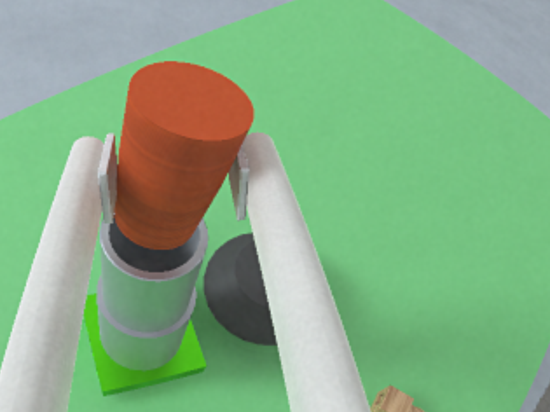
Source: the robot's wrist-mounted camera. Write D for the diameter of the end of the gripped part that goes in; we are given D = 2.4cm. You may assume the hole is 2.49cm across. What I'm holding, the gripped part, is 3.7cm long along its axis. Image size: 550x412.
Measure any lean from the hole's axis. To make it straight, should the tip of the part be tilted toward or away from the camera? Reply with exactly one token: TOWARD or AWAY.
AWAY
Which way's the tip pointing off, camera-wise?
Toward the camera.
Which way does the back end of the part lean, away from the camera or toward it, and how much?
Away from the camera, 6 degrees.
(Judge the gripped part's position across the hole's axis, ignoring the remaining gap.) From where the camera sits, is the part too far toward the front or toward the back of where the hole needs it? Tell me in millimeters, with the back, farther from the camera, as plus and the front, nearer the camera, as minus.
-2.9 mm
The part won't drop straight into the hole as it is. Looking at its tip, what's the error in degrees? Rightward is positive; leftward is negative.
-7°
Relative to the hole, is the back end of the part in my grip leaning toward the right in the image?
Yes
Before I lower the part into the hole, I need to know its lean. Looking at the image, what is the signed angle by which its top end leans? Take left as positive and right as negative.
-7°
